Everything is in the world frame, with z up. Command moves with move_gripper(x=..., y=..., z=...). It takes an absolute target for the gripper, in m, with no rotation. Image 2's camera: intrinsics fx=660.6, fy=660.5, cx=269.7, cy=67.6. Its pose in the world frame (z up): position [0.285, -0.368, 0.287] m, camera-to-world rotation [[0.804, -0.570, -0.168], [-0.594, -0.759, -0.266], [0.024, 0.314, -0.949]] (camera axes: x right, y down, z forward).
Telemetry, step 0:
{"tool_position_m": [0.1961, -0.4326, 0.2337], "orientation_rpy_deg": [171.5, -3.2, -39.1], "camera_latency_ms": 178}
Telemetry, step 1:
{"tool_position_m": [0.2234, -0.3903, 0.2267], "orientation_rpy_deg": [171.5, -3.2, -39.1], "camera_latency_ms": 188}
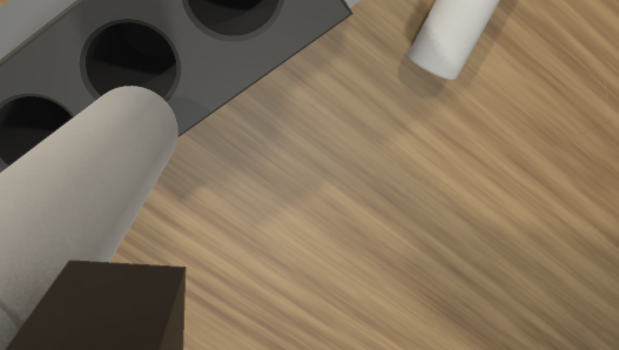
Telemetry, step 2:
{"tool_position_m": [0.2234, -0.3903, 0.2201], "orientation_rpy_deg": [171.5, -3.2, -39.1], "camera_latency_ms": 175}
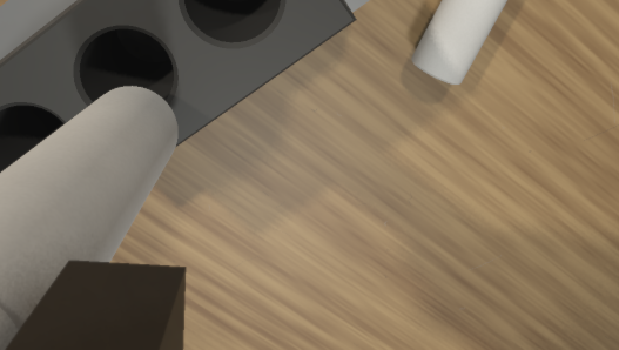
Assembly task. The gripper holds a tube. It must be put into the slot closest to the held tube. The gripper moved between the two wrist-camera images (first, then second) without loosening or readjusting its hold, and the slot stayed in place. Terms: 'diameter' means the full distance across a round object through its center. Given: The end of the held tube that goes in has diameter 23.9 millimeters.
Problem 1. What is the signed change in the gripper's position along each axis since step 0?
[0.0273, 0.0423, -0.0136]
